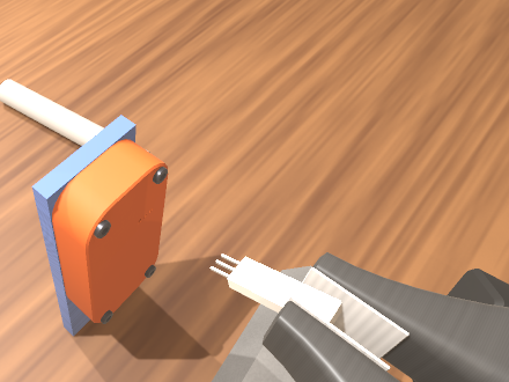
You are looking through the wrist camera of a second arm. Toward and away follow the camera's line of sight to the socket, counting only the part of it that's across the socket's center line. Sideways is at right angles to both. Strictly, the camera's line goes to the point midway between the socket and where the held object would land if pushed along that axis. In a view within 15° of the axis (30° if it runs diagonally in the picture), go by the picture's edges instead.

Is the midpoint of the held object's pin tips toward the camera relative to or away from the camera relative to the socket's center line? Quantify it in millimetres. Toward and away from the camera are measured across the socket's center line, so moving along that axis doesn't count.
Toward, 1.5 mm
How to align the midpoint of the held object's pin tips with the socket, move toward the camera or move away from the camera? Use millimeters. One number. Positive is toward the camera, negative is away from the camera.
-1.5
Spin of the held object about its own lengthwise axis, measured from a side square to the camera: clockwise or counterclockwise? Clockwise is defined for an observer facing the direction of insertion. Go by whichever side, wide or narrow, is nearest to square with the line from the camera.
Clockwise
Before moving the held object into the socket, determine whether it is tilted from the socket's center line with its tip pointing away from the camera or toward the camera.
Away
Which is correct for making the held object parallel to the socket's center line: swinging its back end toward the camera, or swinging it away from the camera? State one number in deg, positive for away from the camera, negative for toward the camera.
+19
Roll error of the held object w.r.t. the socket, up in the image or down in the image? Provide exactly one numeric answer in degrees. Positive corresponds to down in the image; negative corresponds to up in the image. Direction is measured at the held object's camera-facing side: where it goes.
0
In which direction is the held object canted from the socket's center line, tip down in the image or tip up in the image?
Down
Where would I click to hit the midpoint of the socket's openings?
(145, 215)
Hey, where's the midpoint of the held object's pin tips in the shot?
(216, 261)
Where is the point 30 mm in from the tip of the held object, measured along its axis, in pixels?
(323, 314)
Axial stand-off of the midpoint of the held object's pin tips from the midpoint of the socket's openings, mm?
24.7 mm
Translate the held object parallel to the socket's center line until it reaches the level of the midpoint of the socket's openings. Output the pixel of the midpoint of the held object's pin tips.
(148, 209)
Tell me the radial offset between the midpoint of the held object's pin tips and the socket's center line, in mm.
2.5 mm
